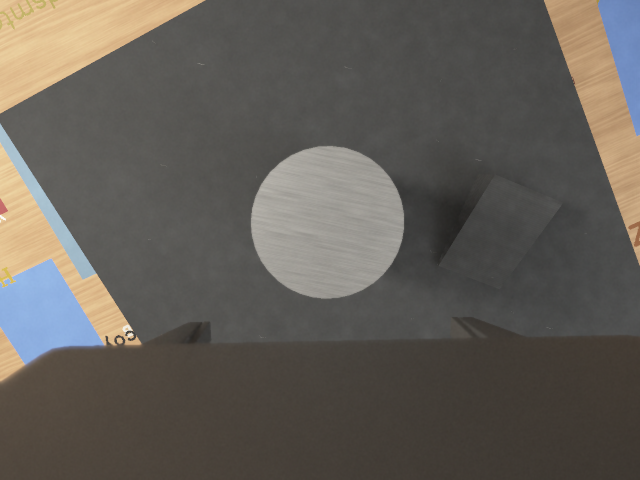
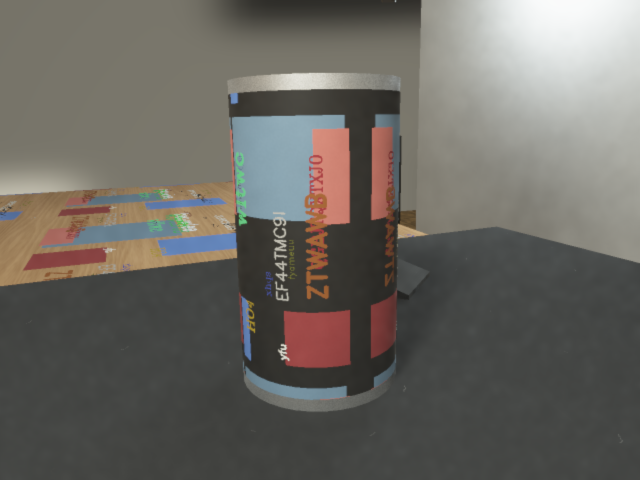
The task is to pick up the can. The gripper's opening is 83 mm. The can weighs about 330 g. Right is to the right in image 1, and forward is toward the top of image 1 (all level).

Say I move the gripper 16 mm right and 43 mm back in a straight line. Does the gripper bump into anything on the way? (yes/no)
no
